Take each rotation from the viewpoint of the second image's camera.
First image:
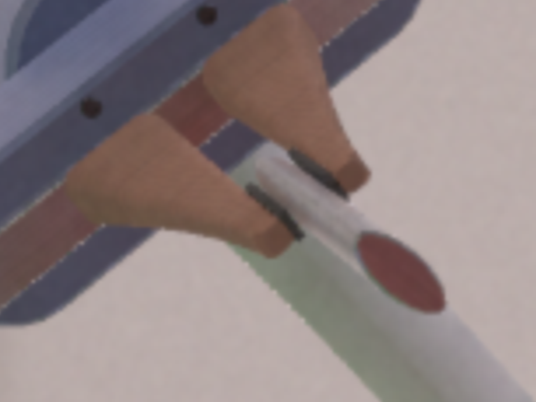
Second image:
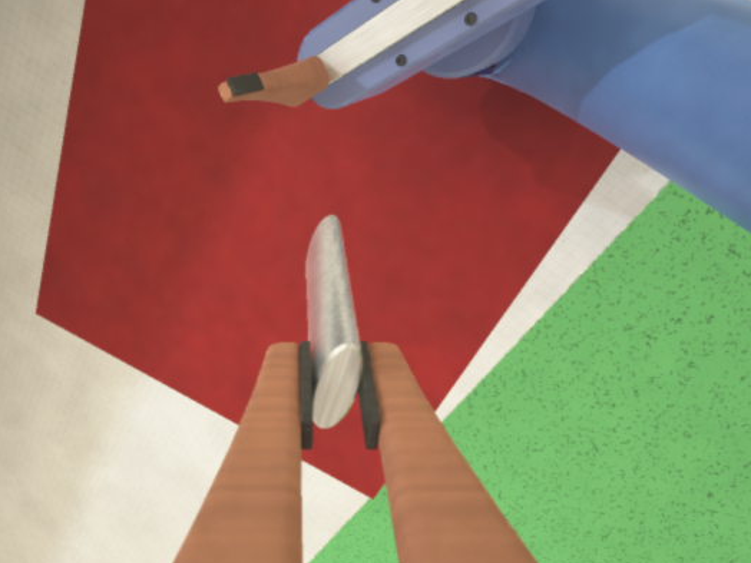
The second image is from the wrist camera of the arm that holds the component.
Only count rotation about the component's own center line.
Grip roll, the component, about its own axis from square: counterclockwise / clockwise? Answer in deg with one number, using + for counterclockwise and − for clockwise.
-11.3

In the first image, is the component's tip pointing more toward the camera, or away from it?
Toward
